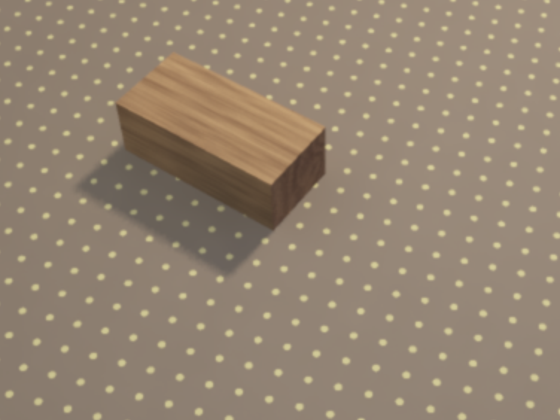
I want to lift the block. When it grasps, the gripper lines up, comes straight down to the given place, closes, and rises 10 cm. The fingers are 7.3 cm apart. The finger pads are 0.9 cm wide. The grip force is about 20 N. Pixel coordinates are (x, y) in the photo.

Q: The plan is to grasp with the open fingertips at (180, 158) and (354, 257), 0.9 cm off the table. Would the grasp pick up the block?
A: No
